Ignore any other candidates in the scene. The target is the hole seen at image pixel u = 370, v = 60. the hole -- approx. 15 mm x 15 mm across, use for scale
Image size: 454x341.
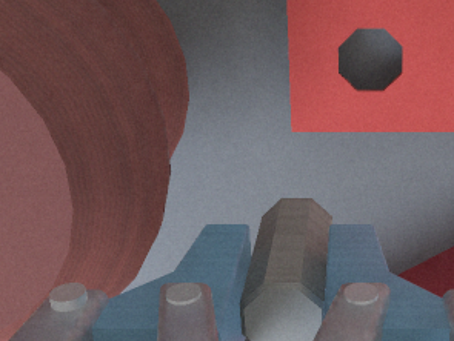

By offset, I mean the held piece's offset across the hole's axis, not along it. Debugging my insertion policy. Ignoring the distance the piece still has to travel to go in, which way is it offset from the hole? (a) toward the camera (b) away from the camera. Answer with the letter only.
b

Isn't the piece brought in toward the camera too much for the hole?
No

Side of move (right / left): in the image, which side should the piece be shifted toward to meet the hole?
Right

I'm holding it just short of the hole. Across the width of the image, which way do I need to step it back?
To the right.

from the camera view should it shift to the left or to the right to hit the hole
to the right
